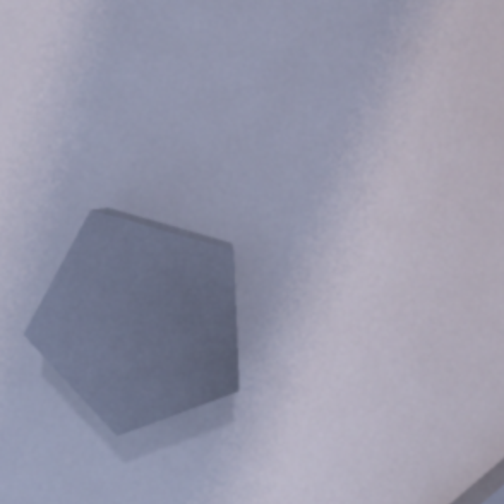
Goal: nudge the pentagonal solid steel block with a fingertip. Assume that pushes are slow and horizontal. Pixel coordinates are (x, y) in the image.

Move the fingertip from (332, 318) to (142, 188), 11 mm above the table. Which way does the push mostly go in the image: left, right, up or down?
left

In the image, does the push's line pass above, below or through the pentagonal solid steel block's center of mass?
Above it

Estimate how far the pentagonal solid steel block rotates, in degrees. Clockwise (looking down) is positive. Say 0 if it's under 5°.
-47
